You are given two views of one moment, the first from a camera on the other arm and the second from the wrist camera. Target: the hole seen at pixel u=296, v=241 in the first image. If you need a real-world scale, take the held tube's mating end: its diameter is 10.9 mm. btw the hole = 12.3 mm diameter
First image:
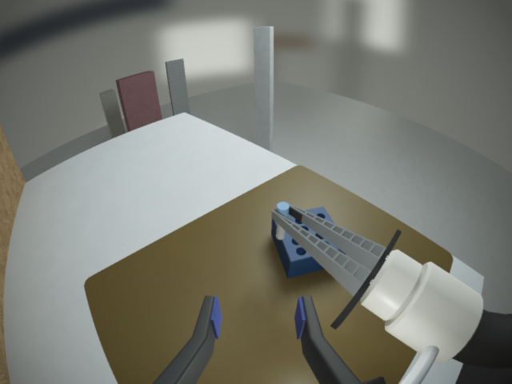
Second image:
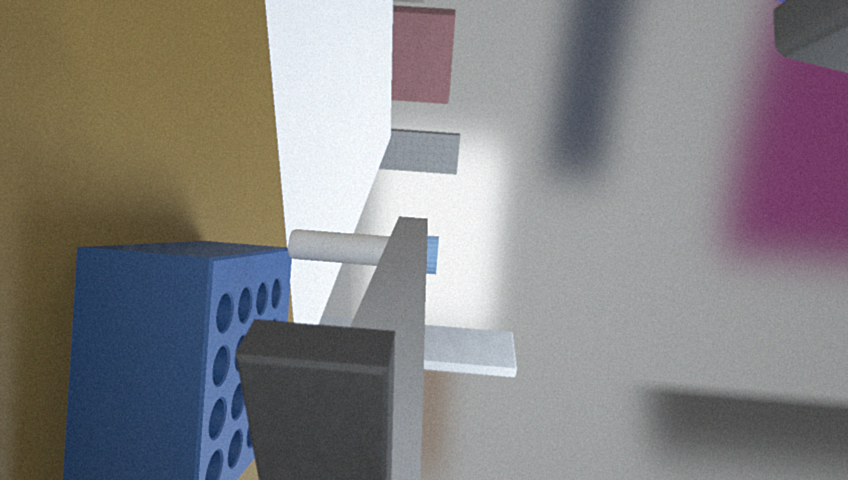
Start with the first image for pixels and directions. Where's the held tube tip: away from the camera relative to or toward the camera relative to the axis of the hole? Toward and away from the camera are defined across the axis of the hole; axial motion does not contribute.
Toward
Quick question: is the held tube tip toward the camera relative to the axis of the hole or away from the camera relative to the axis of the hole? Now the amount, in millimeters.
Toward, 8 mm
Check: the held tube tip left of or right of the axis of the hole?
Left
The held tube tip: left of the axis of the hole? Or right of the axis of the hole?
Left
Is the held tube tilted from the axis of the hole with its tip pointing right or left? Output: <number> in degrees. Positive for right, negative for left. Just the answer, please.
0
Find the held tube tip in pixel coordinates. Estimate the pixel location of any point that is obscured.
(280, 236)
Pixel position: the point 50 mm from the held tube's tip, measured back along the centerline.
(282, 207)
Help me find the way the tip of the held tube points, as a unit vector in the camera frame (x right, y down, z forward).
[0.02, 0.78, 0.62]
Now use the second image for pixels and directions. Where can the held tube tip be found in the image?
(292, 243)
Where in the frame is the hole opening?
(245, 304)
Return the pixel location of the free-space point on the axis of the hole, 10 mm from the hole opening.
(273, 307)
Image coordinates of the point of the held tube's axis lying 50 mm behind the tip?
(432, 255)
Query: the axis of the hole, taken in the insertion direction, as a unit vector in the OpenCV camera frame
[-1.00, -0.08, 0.04]
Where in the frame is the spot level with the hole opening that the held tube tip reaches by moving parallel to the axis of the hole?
(251, 240)
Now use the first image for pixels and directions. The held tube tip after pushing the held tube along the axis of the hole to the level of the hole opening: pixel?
(279, 244)
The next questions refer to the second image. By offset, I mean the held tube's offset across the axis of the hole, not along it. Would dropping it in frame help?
Yes
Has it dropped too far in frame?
No
